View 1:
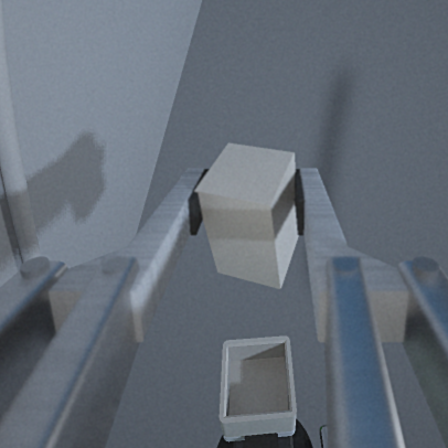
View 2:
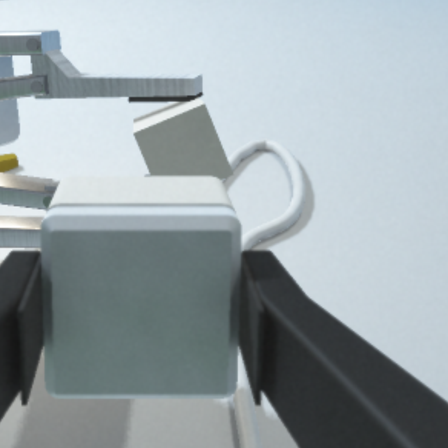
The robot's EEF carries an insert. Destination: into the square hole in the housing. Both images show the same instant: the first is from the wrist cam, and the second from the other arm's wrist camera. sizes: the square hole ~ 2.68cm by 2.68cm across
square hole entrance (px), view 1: [257, 375]
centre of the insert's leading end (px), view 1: [260, 252]
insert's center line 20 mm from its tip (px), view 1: [254, 215]
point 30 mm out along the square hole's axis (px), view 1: [255, 342]
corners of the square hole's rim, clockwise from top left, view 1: [228, 346], [284, 341], [290, 409], [225, 415]
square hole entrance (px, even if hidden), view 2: [141, 255]
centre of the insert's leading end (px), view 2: [183, 154]
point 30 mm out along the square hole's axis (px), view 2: [141, 206]
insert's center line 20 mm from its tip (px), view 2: [179, 144]
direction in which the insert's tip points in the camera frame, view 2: [0.00, 0.10, -0.99]
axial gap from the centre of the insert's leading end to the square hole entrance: 69.5 mm
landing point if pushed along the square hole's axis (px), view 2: [206, 239]
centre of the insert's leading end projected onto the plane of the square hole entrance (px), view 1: [263, 344]
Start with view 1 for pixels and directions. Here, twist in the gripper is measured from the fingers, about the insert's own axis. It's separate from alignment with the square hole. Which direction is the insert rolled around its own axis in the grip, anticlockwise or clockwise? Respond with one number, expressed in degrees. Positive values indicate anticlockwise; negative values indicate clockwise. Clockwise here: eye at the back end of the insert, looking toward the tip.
-18.1
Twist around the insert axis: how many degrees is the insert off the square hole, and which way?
22.5°, clockwise
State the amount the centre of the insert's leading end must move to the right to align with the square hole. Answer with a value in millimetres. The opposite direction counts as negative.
-3.7
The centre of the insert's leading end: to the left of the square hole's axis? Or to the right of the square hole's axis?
right
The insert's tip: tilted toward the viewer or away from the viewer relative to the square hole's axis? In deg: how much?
0.1° away
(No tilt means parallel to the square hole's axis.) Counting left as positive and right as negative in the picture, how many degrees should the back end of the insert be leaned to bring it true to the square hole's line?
-4.5°
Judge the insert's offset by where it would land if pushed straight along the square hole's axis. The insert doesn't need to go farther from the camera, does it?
No, it doesn't.
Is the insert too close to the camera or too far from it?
Too far
